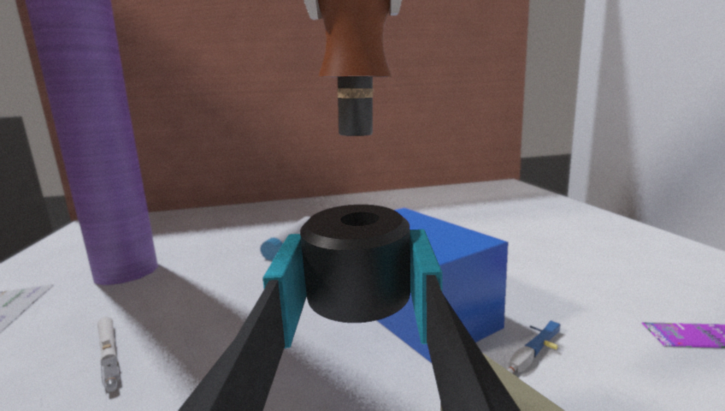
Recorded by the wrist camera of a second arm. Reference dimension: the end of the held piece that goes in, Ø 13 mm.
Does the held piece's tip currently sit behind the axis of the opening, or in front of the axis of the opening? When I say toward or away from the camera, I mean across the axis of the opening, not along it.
behind

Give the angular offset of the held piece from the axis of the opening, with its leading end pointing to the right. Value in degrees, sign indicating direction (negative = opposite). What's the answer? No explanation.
-2

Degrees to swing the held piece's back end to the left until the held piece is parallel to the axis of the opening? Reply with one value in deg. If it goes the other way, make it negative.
2

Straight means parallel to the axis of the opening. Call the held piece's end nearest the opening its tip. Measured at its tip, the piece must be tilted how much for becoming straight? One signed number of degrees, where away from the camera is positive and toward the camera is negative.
+2°

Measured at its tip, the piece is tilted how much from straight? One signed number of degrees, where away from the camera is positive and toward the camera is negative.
-2°

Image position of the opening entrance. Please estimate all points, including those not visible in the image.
(359, 218)

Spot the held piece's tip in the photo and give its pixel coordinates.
(355, 134)

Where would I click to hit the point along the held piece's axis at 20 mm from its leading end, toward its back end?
(355, 78)

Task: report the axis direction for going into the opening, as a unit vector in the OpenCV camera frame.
[0.05, 0.94, 0.33]

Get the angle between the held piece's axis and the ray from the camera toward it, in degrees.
83

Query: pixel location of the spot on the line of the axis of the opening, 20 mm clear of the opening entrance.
(356, 161)

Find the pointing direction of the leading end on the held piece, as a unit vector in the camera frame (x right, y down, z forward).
[0.00, 0.96, 0.29]

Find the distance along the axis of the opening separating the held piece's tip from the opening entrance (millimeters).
25.3

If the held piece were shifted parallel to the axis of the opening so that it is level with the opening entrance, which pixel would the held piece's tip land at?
(358, 197)
